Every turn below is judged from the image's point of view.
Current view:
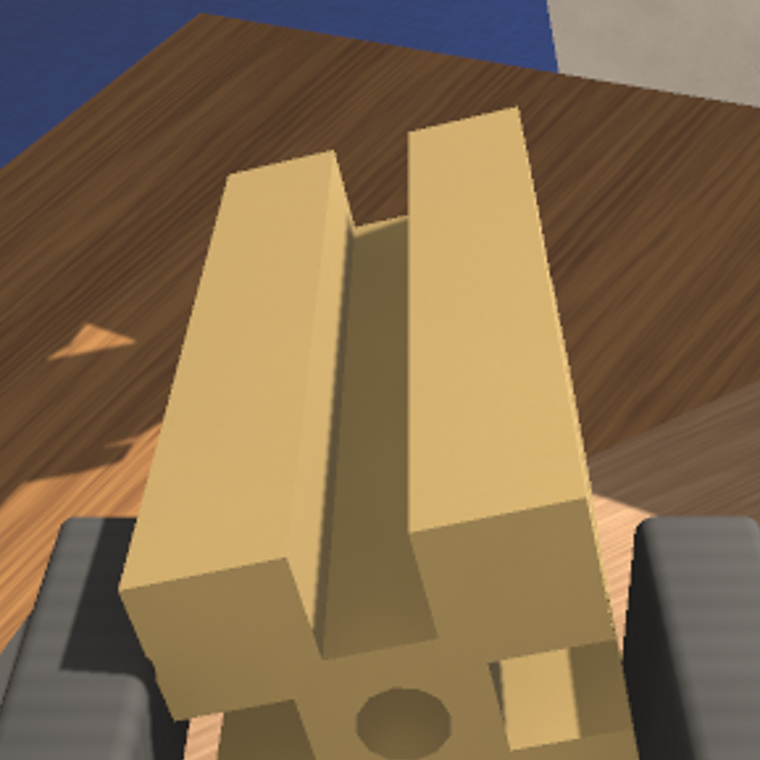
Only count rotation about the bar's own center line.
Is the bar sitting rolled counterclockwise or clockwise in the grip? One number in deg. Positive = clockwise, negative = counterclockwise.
-13
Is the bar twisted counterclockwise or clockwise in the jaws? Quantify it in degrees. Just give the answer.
Counterclockwise, 13 degrees
